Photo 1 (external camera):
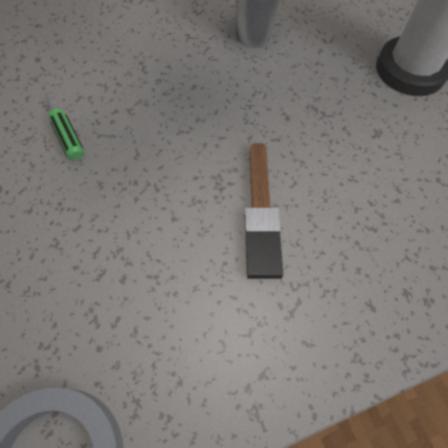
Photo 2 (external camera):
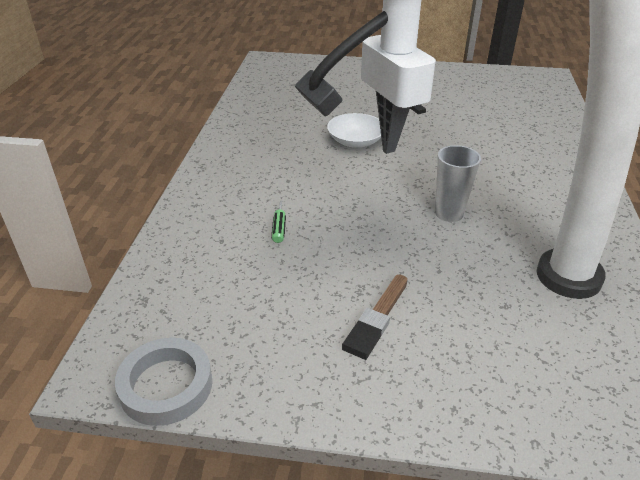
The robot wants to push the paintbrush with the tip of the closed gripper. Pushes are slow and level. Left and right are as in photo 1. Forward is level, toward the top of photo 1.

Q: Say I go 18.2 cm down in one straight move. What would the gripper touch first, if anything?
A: The table
